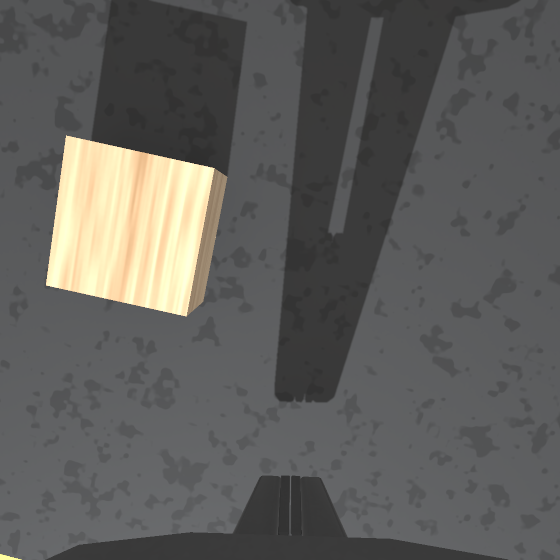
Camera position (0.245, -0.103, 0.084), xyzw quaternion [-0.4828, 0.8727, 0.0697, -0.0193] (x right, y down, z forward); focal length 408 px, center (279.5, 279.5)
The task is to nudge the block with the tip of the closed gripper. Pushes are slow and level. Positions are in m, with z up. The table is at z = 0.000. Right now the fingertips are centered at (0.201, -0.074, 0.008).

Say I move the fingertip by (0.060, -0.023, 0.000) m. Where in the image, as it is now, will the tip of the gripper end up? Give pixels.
(220, 161)

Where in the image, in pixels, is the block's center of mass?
(142, 227)

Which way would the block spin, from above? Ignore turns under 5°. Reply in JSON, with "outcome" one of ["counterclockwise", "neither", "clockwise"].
{"outcome": "counterclockwise"}
